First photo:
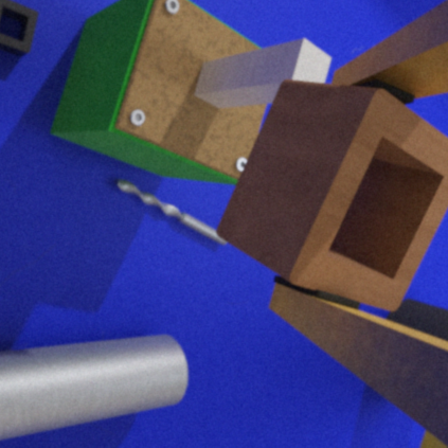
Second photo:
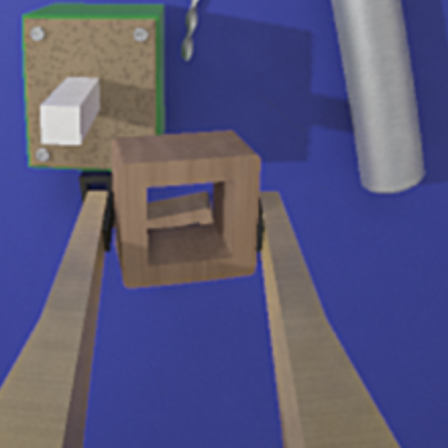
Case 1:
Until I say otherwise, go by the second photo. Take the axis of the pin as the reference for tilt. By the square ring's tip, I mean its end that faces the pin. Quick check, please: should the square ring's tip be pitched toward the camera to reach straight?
Yes

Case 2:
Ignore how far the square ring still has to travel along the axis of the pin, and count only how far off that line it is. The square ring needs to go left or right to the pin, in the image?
Left

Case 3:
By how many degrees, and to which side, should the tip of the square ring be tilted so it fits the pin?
11° to the right

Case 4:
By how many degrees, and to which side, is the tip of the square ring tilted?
11° to the left

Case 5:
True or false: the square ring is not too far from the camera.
False

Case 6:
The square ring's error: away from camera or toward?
Away from the camera.

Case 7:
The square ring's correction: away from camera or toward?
Toward the camera.
